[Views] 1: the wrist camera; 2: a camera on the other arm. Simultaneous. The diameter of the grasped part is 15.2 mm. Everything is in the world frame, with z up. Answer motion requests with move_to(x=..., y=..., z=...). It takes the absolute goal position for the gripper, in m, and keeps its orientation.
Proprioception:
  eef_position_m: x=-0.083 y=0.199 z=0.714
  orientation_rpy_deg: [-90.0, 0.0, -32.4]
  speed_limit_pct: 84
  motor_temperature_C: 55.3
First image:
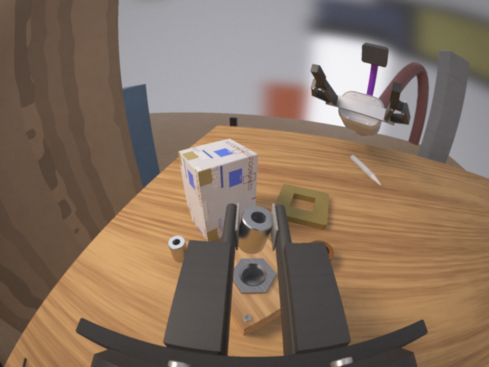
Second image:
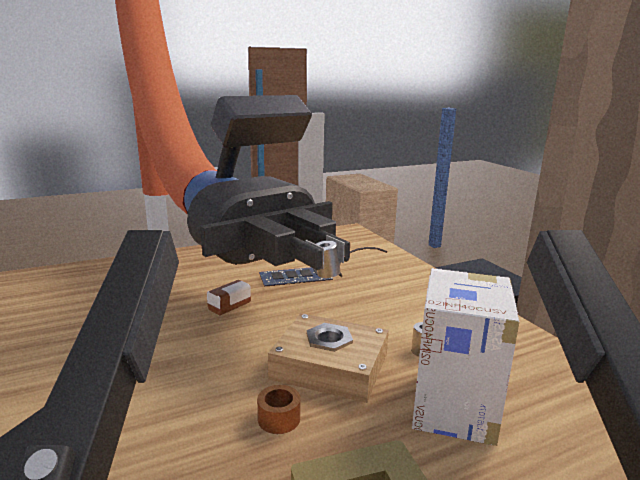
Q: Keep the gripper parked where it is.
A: move_to(x=-0.083, y=0.199, z=0.714)
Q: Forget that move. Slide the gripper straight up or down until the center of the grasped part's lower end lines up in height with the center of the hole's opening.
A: move_to(x=-0.083, y=0.199, z=0.672)
